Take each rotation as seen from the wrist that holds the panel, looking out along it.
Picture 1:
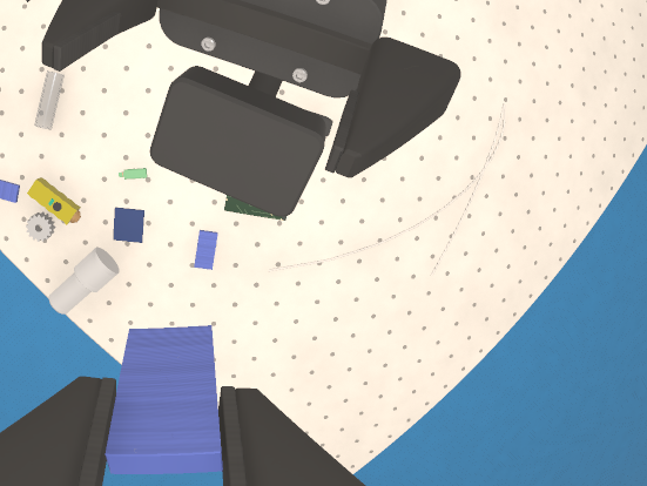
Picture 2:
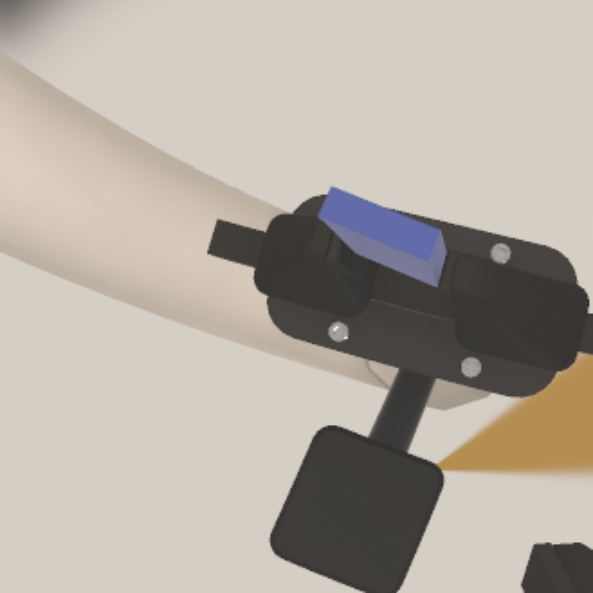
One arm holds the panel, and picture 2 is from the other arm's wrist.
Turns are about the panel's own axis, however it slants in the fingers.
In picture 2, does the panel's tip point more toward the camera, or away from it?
Toward
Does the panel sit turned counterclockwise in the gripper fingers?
Yes
